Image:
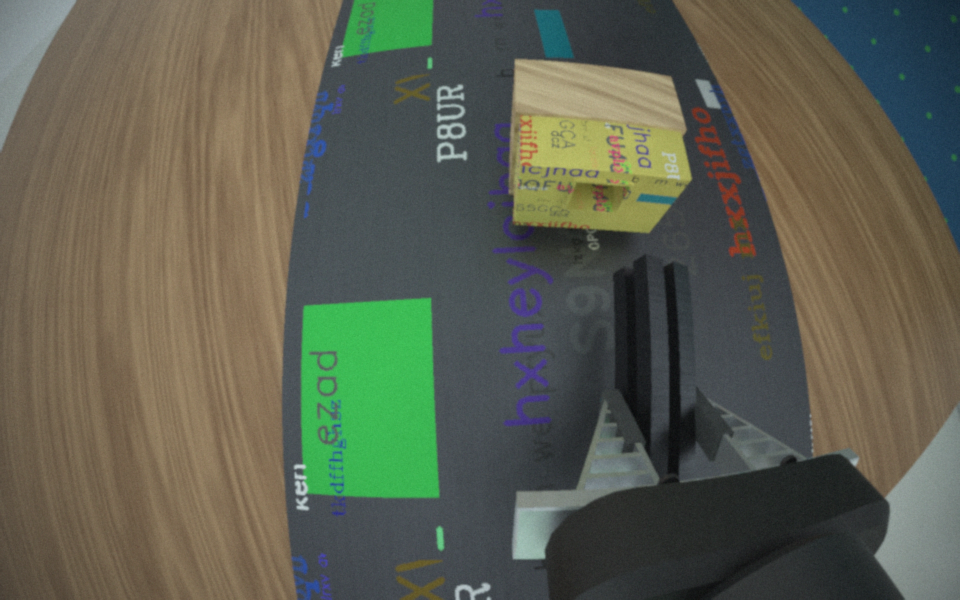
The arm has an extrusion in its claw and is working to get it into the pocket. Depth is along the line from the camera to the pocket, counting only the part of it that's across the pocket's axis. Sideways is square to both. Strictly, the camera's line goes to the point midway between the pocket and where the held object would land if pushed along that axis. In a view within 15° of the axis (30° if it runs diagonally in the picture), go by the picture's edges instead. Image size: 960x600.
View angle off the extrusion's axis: 68°
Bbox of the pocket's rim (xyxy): [566, 182, 630, 212]
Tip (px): (650, 269)
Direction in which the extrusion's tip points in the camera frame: [0.07, -0.95, 0.30]
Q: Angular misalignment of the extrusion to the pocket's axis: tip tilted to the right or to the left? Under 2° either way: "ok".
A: ok
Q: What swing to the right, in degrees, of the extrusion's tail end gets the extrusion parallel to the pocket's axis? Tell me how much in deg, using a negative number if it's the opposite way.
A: 1
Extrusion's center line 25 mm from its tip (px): (654, 336)
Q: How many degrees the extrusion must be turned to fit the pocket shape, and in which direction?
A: 18° counterclockwise
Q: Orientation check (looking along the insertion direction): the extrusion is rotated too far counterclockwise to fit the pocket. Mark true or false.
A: False
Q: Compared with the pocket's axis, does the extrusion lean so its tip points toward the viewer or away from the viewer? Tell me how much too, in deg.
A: 3° away
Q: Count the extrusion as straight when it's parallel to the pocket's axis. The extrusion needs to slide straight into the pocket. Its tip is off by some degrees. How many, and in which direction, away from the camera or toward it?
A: 3 degrees, away from the camera.
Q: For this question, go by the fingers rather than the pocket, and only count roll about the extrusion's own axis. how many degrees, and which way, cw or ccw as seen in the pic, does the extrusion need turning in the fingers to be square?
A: 18° ccw
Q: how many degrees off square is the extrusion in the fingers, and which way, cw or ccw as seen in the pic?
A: 18° cw
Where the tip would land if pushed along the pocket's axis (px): (642, 202)
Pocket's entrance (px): (597, 198)
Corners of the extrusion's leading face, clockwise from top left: (612, 273), (645, 253), (687, 265), (653, 282)
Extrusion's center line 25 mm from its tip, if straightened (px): (654, 337)
